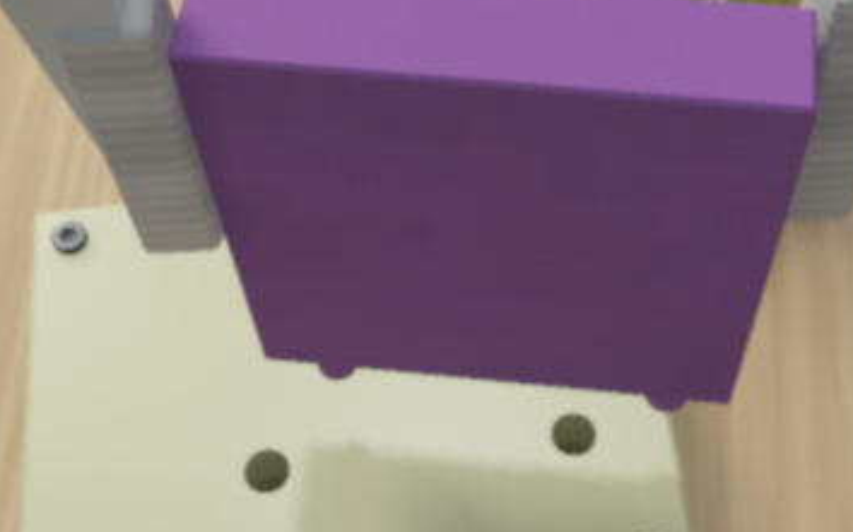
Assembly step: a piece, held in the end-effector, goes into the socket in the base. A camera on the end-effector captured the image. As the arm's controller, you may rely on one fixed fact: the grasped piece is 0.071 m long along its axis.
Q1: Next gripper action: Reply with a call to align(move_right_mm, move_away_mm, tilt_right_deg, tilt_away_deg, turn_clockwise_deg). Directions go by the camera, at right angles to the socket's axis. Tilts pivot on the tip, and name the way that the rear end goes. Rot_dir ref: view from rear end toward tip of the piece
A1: align(-10.7, -2.1, 0, 0, -13)
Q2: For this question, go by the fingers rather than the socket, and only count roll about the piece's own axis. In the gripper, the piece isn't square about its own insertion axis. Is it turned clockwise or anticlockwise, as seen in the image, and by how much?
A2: clockwise, 9°
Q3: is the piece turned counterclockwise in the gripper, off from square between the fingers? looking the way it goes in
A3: no
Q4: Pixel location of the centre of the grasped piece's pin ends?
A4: x=500, y=378
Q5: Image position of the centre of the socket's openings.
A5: x=421, y=452
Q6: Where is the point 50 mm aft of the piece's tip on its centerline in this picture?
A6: x=496, y=162
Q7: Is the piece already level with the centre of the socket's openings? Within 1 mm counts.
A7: no
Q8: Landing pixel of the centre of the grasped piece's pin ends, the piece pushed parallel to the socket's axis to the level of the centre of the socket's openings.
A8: x=501, y=430
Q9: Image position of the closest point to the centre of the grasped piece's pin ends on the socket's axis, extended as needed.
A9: x=414, y=402
